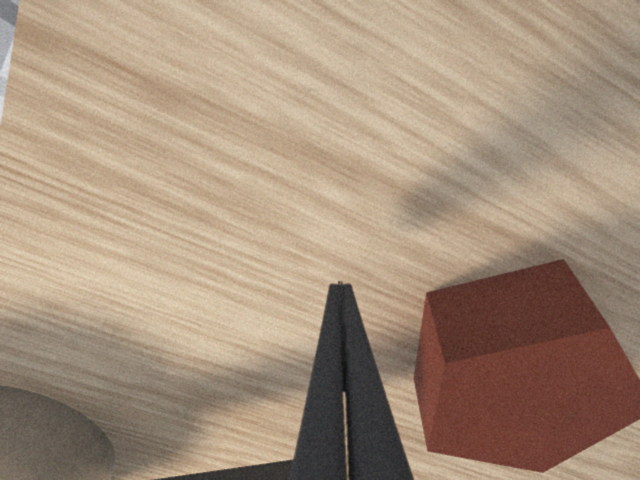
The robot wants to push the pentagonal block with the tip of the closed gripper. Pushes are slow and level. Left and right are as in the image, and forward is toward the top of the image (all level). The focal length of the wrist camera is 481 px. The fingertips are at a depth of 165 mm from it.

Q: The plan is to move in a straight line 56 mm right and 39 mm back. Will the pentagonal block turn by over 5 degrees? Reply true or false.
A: false

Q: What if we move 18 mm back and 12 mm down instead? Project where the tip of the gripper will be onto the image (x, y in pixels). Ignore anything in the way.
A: [337, 309]

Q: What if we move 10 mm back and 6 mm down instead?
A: [338, 305]

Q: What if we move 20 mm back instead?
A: [338, 338]

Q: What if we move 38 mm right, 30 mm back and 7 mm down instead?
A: [433, 342]
